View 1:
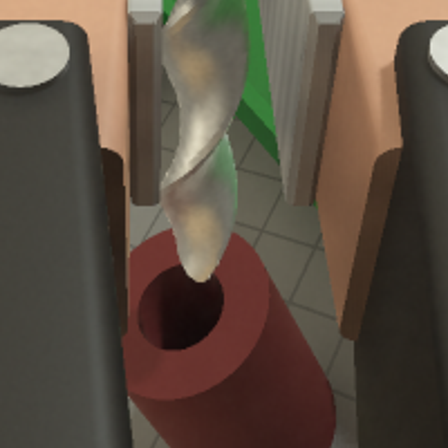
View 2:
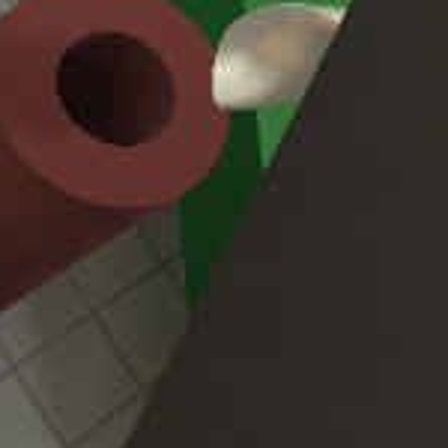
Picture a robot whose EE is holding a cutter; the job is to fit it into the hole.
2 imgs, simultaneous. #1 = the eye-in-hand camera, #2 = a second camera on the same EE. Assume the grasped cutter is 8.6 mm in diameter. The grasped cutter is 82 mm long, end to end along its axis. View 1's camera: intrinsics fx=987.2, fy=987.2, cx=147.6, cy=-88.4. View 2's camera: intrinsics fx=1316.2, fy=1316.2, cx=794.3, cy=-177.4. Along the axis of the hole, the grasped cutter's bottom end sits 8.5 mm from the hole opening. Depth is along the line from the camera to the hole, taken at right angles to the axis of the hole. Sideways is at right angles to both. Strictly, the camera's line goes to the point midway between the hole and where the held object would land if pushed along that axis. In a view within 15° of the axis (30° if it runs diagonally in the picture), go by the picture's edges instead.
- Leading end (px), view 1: (194, 248)
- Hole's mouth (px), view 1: (180, 305)
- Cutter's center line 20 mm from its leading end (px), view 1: (200, 127)
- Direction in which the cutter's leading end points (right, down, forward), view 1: [0.00, 0.80, 0.60]
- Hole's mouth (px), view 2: (118, 87)
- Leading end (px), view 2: (229, 65)
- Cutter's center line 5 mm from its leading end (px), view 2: (281, 52)
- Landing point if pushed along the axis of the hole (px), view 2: (171, 106)
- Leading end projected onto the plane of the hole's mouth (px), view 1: (219, 289)
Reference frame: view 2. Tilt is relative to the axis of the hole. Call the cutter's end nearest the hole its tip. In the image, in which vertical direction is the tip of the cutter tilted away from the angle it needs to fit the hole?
Up
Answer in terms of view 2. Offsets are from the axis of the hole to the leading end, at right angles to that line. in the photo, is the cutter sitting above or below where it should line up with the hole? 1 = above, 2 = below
2
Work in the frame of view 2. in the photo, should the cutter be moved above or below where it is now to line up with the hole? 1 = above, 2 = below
1
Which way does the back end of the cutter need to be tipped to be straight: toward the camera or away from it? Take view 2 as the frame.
The back end needs to be tipped toward the camera.
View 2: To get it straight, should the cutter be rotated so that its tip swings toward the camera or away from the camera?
Away from the camera
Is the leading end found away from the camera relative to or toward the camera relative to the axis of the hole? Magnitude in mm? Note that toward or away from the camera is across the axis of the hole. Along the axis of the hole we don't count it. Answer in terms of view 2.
Away, 3.0 mm
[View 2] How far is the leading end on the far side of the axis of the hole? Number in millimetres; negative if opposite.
3.0
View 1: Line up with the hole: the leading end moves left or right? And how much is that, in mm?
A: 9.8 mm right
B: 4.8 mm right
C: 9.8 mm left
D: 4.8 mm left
D
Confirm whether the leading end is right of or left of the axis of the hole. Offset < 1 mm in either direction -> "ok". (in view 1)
Right
